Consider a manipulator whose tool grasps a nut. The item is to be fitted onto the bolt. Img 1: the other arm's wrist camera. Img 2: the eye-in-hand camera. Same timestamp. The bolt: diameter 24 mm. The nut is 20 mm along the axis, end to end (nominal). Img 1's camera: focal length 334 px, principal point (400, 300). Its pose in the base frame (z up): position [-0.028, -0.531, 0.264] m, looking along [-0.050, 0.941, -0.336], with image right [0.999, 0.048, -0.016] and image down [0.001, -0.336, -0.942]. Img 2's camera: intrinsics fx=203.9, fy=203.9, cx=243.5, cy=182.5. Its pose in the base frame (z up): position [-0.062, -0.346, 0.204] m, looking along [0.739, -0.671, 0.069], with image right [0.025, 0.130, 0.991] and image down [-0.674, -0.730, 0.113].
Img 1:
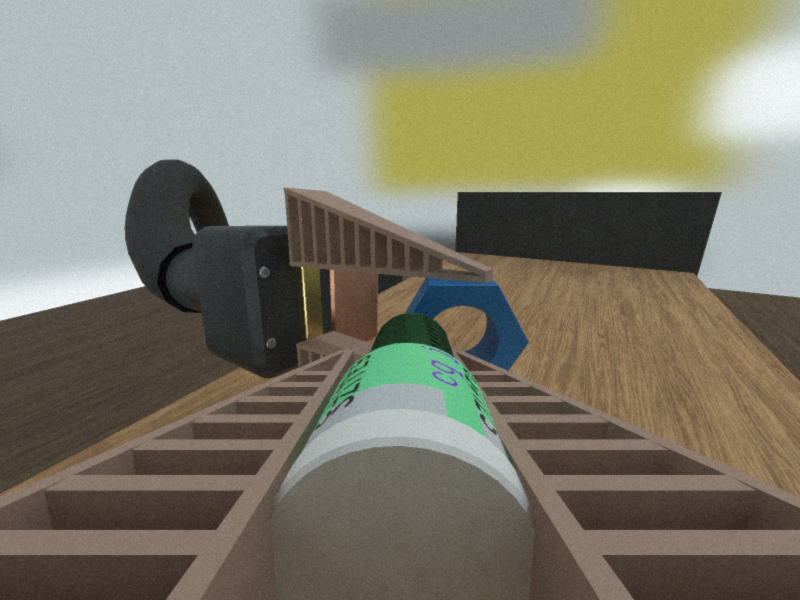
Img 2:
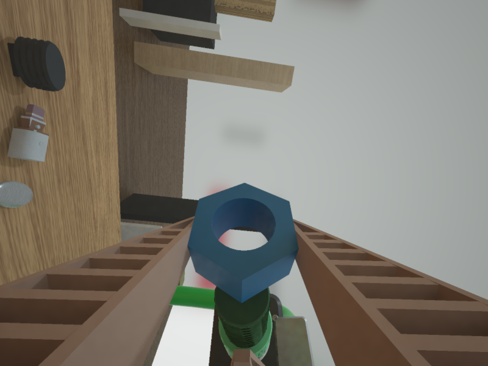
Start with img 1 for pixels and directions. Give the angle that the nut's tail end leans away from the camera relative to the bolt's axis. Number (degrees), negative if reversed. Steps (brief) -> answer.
Leading end at (461, 341)
20 mm back along its center line: (455, 323)
If it were straight, that would be at (454, 326)
The difference has a component of 2.6 px closer to the camera
At about 2.47 px/mm, that's 2.6 / 2.47 = 1.1 mm
Its tail end leans asin(1.1 / 20) = 3° that way, so its leading end points farther from the camera
Final answer: -3
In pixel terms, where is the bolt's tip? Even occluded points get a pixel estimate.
(411, 347)
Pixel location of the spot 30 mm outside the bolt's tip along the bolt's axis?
(412, 324)
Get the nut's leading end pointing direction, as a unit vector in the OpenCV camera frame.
[-0.05, 0.23, -0.97]
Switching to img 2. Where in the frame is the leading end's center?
(242, 248)
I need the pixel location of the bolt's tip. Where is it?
(242, 293)
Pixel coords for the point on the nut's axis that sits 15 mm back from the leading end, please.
(243, 229)
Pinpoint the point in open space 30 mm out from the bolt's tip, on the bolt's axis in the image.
(237, 257)
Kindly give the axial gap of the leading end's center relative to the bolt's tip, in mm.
6.3
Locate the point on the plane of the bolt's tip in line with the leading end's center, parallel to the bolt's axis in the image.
(243, 255)
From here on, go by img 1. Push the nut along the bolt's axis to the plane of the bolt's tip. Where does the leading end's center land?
(464, 347)
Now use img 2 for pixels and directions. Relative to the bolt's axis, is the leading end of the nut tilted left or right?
left
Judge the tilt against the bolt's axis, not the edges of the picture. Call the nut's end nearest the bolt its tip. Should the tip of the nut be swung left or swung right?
It should be swung right.
